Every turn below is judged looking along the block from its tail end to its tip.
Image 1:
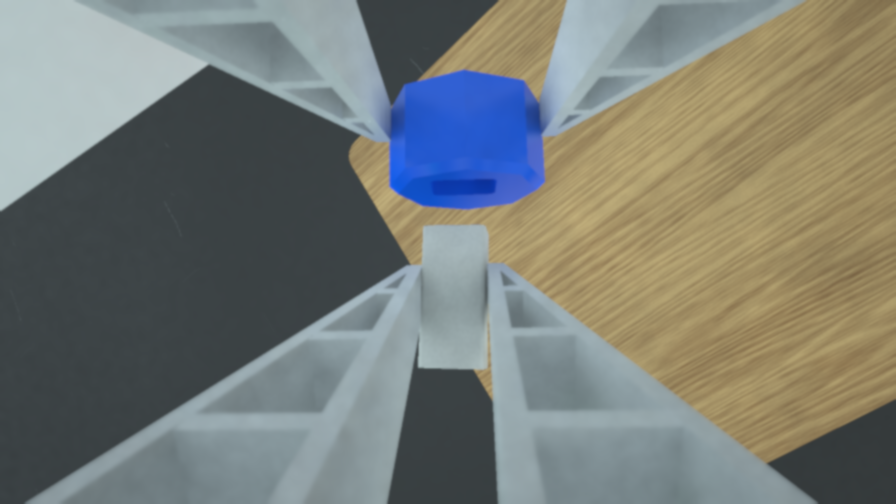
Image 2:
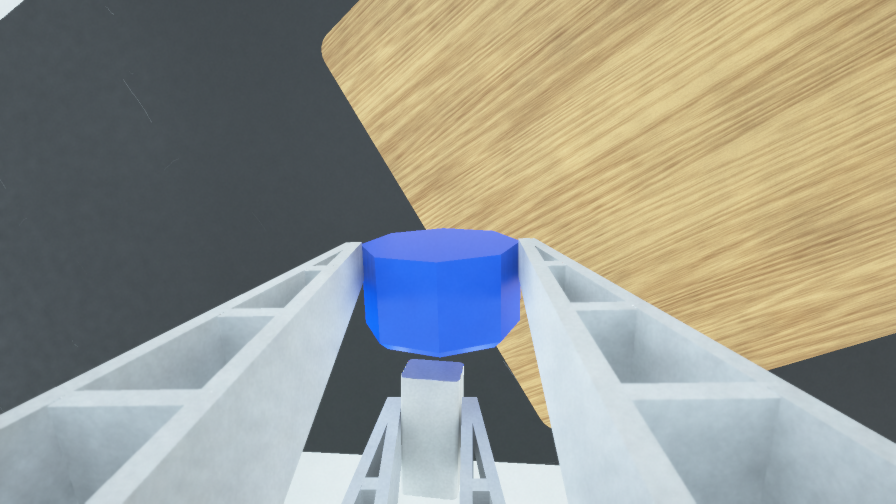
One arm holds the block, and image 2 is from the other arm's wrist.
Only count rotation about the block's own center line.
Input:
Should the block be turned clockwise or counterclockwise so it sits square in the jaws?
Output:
clockwise

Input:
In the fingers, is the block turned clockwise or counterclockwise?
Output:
counterclockwise
